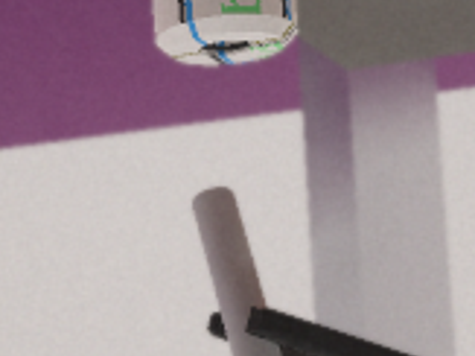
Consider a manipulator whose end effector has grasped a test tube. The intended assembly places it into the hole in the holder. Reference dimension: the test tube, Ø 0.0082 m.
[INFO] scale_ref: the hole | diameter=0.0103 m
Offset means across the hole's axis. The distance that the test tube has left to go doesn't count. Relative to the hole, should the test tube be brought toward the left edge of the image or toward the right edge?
It should be brought toward the right edge.
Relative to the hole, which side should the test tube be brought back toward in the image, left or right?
Right
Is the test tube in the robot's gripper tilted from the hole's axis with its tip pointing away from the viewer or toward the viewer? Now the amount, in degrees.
Away, 17 degrees
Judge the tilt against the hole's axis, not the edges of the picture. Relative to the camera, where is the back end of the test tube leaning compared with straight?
Toward the camera
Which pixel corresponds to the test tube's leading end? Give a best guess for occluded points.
(212, 196)
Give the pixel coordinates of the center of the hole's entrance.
(226, 48)
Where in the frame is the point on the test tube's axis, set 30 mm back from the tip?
(255, 350)
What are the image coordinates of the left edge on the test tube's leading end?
(192, 201)
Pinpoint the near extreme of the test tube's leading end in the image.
(210, 188)
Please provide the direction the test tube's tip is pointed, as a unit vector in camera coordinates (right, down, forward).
[-0.25, -0.89, 0.38]
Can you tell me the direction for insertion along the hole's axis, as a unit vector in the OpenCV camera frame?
[-0.09, -0.99, 0.10]
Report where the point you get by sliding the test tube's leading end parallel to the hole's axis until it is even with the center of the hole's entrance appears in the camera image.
(199, 47)
